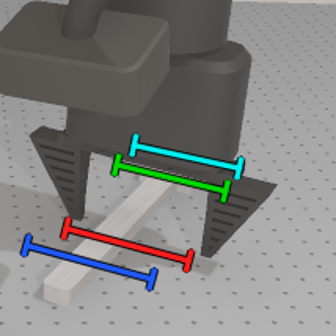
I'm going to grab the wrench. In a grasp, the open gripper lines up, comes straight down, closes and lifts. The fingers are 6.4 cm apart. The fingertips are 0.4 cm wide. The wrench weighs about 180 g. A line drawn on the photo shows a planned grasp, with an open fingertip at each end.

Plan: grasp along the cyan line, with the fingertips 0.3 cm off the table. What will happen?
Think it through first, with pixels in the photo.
Open fingertips: (134, 145) and (239, 168)
Way in: clear.
Between the pads: nothing. They close 0.4 cm to the side of it.
Answer: The fingers miss it, and close on air.
